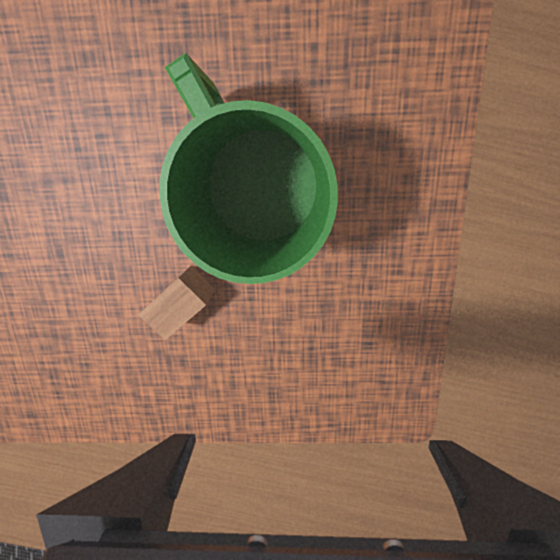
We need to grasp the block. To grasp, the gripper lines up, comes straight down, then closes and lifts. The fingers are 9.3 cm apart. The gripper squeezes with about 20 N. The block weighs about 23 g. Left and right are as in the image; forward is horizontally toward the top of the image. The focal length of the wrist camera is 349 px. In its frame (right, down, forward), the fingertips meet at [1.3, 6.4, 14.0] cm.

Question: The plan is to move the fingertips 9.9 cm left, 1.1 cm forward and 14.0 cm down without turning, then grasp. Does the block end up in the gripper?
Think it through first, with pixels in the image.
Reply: Open fingertips: [115, 290] and [234, 292]
Their height above the table: 1.0 cm
Way in: clear.
The fingers overlap it by 2.3 cm from their tips.
Width at the pads: 3.5 cm
Once gripped, the pads press on it about 10° from head-on.
Weight: about 23 g
Center of mass: [178, 301], 0.7 cm horizontally from the middle of where it's gripped
The pads can hold that.
Answer: Yes.

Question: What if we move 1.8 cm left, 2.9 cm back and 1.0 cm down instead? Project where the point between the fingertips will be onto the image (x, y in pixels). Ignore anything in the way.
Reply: [268, 474]

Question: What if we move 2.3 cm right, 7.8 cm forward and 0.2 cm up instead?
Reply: [389, 250]
